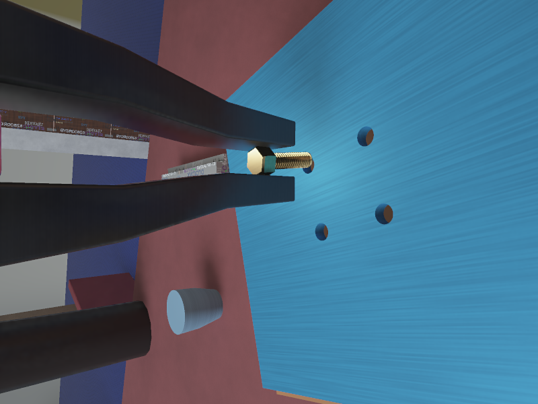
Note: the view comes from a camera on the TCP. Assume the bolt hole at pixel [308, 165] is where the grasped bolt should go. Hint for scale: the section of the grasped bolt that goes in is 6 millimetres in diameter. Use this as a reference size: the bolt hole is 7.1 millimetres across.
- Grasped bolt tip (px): [307, 159]
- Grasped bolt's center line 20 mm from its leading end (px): [264, 161]
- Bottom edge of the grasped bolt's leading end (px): [306, 167]
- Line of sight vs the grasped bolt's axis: 45.5°
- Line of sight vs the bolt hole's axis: 45.5°
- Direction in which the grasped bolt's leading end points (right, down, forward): [0.78, -0.10, 0.62]
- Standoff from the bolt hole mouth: 12 mm
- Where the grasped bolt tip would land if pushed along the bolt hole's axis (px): [328, 161]
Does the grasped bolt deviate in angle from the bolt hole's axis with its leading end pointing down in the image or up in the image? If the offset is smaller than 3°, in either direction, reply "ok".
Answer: Up
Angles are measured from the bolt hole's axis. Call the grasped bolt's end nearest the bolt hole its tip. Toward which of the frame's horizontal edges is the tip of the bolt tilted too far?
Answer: Toward the top edge
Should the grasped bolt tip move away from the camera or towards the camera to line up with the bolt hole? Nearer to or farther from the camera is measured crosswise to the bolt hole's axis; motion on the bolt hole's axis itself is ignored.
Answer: Away
